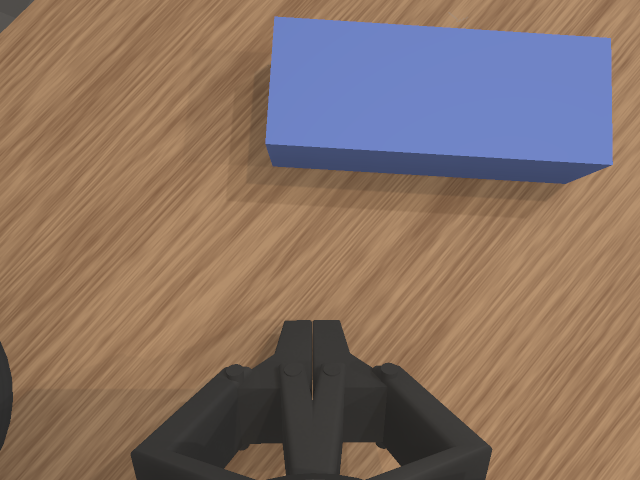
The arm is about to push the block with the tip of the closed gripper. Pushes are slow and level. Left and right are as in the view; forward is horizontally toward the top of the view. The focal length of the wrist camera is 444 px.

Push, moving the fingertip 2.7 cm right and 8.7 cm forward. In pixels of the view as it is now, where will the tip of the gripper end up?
(390, 91)

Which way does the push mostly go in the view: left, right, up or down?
up

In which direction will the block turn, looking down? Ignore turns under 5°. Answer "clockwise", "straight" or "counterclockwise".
clockwise
